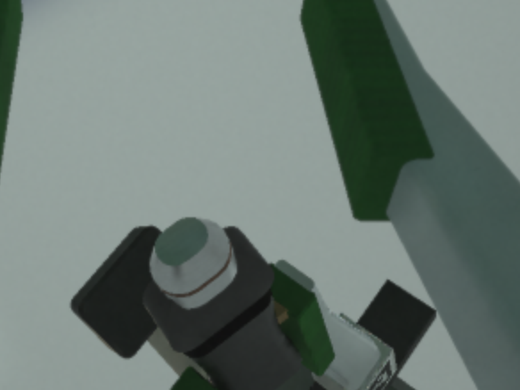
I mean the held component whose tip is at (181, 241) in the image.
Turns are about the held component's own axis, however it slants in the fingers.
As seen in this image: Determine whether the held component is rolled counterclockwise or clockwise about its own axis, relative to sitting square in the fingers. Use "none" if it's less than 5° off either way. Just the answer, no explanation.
clockwise
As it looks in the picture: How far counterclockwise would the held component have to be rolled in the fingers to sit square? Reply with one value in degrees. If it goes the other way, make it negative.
15
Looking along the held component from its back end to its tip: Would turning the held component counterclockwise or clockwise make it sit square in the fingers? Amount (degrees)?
15° clockwise
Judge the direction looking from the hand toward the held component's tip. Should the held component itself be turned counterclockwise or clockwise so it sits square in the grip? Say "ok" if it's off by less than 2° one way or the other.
clockwise
